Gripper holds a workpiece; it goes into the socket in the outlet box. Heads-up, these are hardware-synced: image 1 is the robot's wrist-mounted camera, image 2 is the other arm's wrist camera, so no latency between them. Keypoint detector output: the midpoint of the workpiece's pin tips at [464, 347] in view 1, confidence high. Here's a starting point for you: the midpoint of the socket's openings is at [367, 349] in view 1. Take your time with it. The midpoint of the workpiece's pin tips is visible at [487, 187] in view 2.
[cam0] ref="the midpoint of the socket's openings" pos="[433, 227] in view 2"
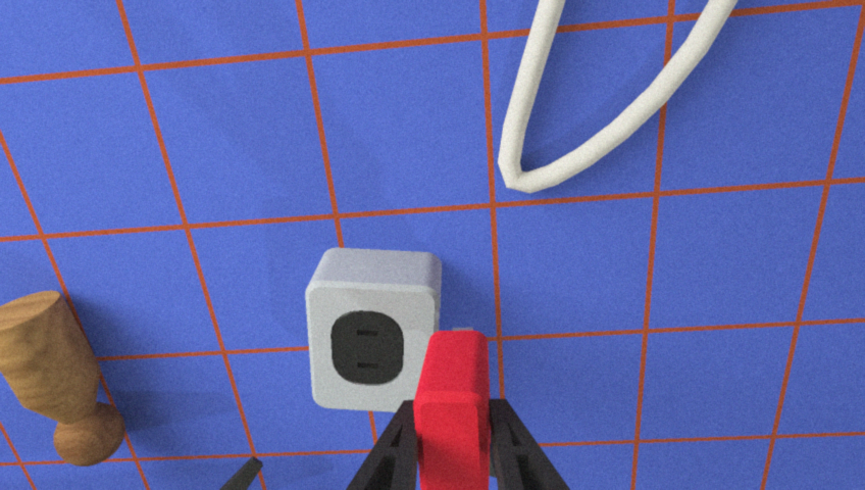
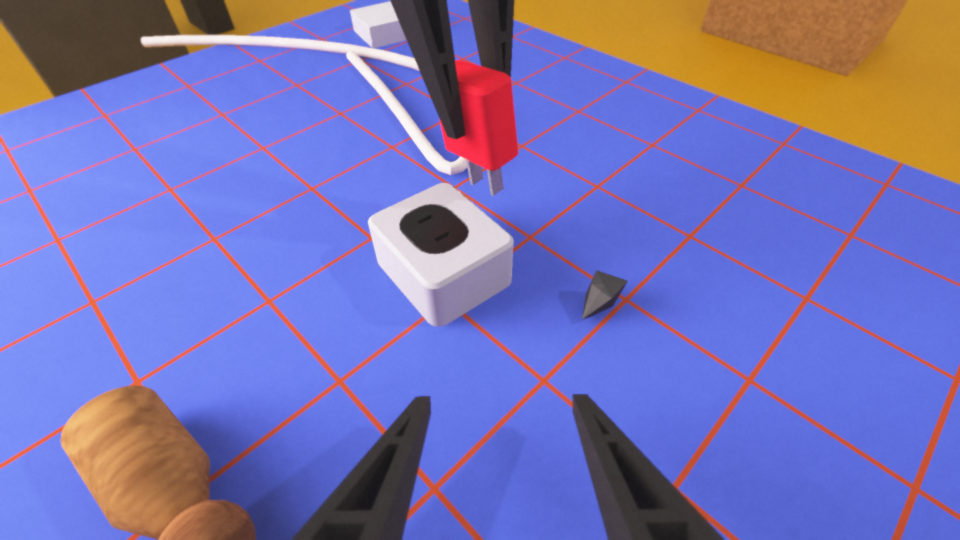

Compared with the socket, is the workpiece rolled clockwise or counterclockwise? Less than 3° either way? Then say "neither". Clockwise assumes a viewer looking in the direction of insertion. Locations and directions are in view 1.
counterclockwise
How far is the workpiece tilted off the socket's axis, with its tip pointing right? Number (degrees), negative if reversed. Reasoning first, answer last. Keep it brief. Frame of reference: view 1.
Tip at [464, 347]
50 mm back along its center line: [451, 452]
If it were straight, that would be at [465, 473]
The difference has a component of 17.5 px left
At about 4.32 px/mm, that's 17.5 / 4.32 = 4.1 mm
Its back end leans asin(4.1 / 50) = 5° that way, so its tip points right
Final answer: 5
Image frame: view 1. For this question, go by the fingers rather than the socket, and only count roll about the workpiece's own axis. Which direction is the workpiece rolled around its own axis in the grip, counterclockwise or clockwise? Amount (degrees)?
counterclockwise, 2°
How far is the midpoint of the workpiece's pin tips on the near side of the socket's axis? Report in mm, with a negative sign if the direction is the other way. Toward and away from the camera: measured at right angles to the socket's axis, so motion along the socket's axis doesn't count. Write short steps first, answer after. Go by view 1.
View 1: tip at [464, 347], socket at [367, 349]
View 2: tip at [487, 187], socket at [433, 227]
Let g be the gap along the axis, d the offset away from view 1's camera, and s the offset to the right in view 1
s ≈ 30.4 mm
In view 1 it looks -7.5 mm out along the axis: 0.6 g + 0.79 d - 0.11 s = -7.5
In view 2 it looks 14.8 mm out along the axis: 0.73 g - 0.62 d + 0.28 s = 14.8
Solving: g = 2.5 mm, d = -7.2 mm
Final answer: 7.2
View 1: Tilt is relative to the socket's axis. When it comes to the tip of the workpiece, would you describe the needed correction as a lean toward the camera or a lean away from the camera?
Toward
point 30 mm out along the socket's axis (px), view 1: [351, 414]
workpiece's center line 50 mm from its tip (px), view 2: [468, 73]
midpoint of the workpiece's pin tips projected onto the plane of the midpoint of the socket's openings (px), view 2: [487, 191]
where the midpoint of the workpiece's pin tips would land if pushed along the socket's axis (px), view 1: [464, 342]
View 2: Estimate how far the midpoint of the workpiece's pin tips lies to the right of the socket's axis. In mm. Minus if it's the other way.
23.1
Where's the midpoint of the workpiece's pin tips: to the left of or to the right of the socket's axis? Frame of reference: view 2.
right
